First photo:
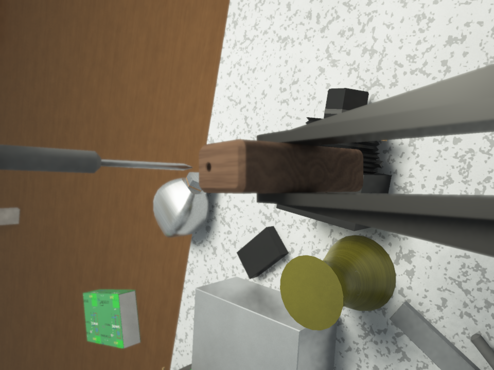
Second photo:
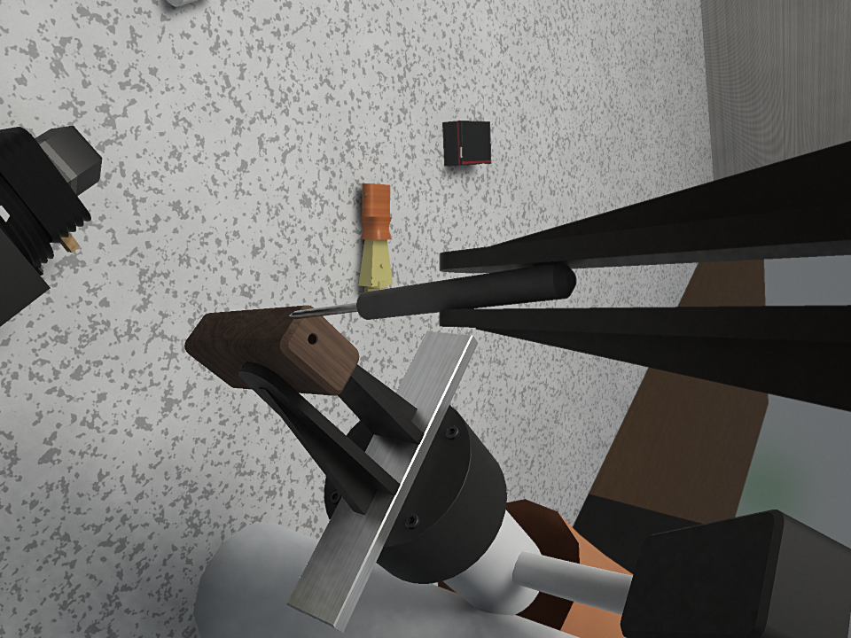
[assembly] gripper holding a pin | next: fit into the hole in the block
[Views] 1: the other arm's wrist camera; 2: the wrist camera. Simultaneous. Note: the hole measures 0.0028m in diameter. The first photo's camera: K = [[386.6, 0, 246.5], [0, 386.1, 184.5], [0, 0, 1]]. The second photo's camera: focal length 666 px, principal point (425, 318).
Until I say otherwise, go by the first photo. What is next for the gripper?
Shift the pin 9.6 mm toward the camera. Then slide it straight in.
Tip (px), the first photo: (192, 167)
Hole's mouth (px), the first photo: (208, 167)
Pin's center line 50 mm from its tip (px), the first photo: (14, 157)
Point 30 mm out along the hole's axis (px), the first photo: (109, 164)
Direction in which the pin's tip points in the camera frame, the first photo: [0.82, 0.02, 0.58]
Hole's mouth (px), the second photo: (313, 339)
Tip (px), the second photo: (289, 315)
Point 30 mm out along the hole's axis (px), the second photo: (390, 337)
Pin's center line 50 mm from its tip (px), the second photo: (428, 297)
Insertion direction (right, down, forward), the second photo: [-0.72, 0.03, 0.70]
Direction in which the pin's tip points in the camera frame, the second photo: [-0.71, 0.07, 0.70]
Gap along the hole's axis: 0.2 mm
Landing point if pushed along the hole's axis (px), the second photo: (289, 316)
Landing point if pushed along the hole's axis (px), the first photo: (192, 167)
